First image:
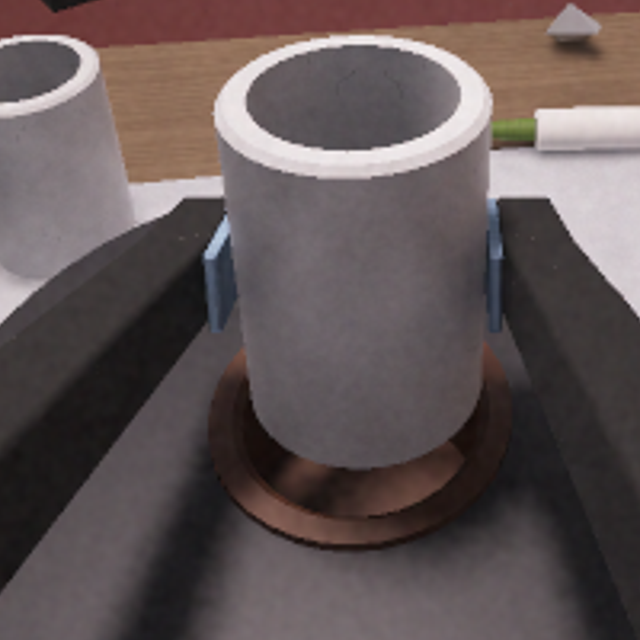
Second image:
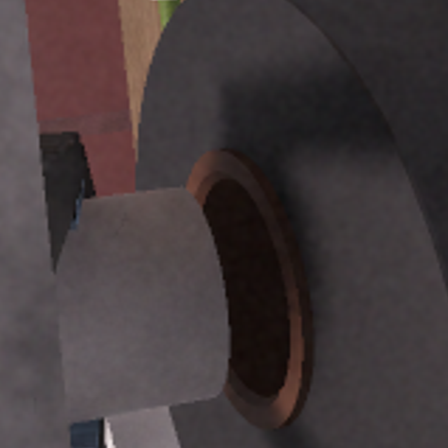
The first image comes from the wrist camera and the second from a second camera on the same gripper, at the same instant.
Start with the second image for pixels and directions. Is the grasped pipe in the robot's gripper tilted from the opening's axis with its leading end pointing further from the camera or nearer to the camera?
Nearer

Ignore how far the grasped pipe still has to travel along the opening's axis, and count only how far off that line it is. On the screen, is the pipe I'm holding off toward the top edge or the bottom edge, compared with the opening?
top

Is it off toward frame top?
Yes

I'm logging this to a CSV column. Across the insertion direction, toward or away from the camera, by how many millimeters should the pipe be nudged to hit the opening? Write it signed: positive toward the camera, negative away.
-1.0
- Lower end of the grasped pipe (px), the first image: [367, 374]
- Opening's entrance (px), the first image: [361, 404]
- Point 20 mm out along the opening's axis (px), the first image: [355, 321]
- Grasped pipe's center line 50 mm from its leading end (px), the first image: [354, 111]
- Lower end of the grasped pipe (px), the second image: [192, 291]
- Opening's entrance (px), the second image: [233, 288]
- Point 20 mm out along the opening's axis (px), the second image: [128, 309]
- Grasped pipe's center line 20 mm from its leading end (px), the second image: [81, 308]
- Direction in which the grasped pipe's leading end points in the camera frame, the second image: [0.97, -0.13, 0.21]
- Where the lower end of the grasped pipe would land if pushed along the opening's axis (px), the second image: [234, 282]
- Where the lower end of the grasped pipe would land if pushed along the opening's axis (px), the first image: [369, 406]

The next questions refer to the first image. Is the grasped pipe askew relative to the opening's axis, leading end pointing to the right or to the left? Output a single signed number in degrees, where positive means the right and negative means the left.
-1

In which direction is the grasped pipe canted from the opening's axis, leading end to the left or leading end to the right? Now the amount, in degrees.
Left, 1 deg
